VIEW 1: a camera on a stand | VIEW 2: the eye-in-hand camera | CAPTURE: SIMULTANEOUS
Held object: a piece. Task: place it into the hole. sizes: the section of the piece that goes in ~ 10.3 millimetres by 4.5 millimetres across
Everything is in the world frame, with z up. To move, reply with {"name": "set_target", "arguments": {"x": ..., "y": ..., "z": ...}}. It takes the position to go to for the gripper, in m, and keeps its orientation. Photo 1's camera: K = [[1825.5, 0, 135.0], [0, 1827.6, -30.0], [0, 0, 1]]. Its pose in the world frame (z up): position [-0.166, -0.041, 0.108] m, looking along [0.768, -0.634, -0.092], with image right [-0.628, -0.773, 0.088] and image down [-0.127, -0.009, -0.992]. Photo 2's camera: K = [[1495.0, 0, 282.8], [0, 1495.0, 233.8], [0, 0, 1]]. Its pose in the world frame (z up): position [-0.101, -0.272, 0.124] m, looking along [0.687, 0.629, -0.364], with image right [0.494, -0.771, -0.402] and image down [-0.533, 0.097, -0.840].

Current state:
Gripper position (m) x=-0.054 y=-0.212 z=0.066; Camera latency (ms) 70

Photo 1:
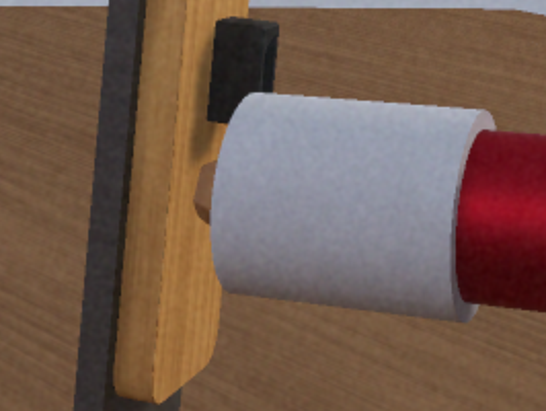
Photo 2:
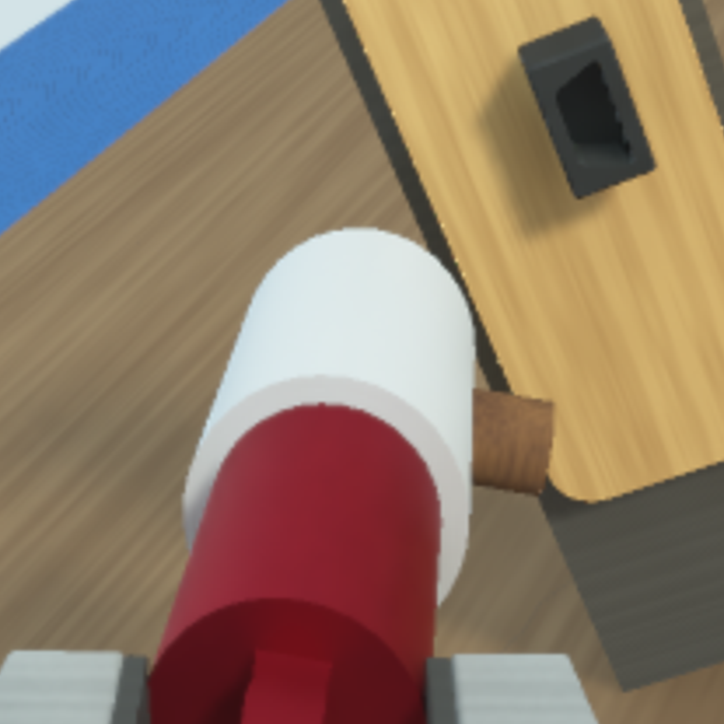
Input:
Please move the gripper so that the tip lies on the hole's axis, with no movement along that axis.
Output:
{"name": "set_target", "arguments": {"x": -0.041, "y": -0.235, "z": 0.077}}
